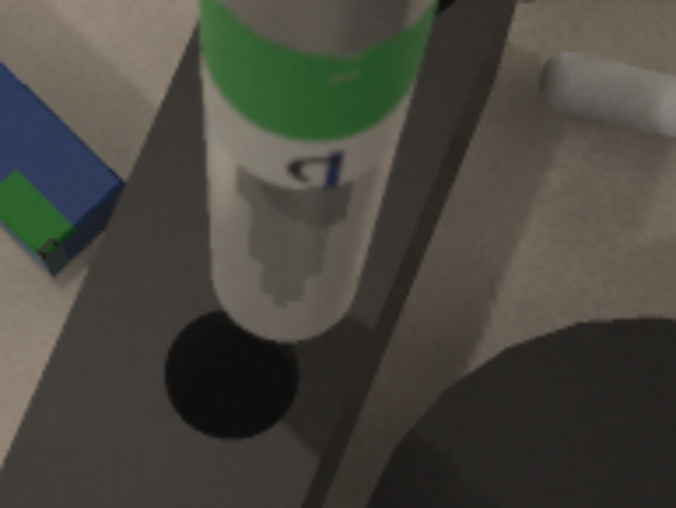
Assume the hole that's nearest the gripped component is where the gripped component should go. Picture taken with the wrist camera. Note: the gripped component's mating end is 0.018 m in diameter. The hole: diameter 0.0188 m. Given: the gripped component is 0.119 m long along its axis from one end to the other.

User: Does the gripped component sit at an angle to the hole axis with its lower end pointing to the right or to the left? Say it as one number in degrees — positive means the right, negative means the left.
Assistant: -3
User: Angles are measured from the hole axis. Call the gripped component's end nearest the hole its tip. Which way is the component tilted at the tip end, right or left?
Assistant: Left
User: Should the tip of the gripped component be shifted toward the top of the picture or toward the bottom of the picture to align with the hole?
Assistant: Down
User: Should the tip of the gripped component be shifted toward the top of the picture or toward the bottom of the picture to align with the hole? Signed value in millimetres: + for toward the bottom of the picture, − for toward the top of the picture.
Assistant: 6.4
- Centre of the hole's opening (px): (231, 374)
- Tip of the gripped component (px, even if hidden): (285, 272)
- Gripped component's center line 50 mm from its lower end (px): (301, 127)
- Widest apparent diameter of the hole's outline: 135 px
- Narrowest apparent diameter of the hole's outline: 130 px
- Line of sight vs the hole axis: 12°
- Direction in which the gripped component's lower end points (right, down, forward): [-0.12, 0.13, 0.98]
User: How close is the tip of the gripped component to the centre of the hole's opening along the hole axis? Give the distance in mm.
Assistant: Unclear from nearly end-on: probably 23 to 48 mm. A side view would help.
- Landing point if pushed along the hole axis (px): (288, 330)
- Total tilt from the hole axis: 3°
